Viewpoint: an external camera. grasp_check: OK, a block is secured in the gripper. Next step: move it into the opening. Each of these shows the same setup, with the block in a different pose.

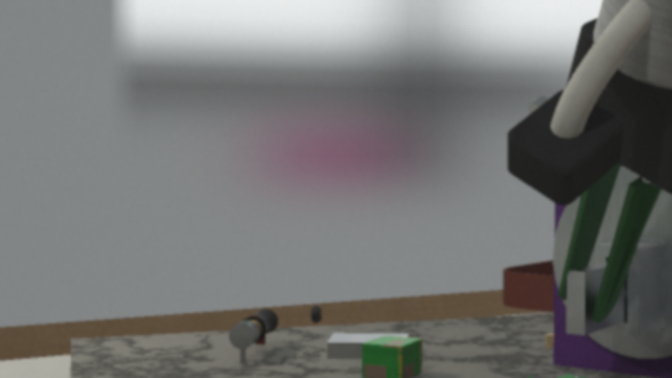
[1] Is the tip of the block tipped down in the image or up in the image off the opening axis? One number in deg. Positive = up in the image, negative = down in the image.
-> 0

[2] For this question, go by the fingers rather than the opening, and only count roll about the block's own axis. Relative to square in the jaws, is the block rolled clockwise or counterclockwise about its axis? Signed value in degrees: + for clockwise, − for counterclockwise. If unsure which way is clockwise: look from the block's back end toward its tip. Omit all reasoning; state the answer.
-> -28

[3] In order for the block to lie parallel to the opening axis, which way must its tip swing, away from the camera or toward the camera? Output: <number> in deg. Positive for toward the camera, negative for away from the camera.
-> 0

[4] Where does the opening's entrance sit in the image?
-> [616, 289]

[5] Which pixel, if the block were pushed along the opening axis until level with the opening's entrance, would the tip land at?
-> [616, 291]

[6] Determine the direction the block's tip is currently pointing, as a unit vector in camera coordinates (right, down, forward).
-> [0.53, 0.01, 0.85]

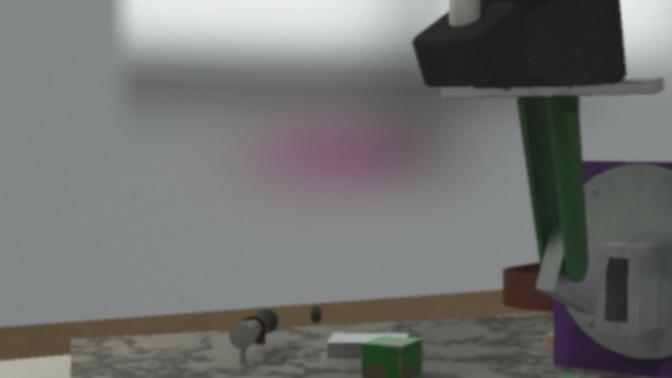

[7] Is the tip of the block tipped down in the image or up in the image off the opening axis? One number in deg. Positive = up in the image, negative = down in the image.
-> -20

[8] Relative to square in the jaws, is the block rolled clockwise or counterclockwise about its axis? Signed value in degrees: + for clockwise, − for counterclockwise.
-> 6

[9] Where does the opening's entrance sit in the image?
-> [616, 289]

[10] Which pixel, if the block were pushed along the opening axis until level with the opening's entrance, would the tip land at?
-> [616, 278]

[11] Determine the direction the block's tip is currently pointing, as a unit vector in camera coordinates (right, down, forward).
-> [0.49, 0.36, 0.79]

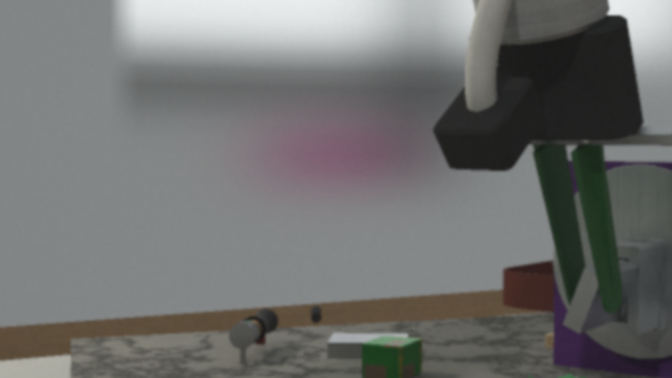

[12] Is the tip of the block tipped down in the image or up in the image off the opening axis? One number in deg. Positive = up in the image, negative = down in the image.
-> 1

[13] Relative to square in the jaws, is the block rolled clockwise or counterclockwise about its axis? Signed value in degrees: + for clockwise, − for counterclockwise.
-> 22

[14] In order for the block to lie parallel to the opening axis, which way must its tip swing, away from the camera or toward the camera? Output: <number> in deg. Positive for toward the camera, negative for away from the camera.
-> 1

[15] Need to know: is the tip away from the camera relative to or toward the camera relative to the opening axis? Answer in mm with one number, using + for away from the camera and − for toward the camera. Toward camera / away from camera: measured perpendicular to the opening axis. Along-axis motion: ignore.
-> -2.7

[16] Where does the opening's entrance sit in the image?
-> [616, 289]

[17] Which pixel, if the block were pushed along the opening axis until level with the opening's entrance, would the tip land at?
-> [620, 289]

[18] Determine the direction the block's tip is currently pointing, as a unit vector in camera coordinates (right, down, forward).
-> [0.51, 0.00, 0.86]

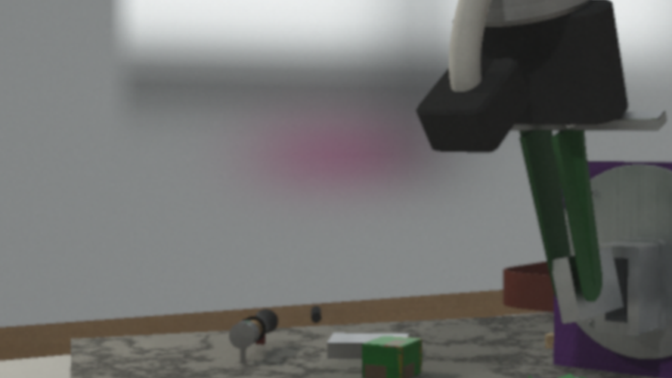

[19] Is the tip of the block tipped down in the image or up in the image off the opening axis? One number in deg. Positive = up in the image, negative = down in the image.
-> 1

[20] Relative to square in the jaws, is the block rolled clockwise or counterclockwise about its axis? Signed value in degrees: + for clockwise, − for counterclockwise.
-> -13

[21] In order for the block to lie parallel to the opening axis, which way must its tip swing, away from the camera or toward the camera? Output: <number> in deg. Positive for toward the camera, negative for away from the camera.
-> -2

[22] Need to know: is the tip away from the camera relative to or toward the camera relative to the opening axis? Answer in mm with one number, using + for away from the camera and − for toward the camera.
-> -3.0

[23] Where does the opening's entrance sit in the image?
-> [616, 289]

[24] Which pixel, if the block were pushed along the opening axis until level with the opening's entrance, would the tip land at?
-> [617, 276]

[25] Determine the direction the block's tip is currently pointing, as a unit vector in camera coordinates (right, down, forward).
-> [0.55, -0.02, 0.83]
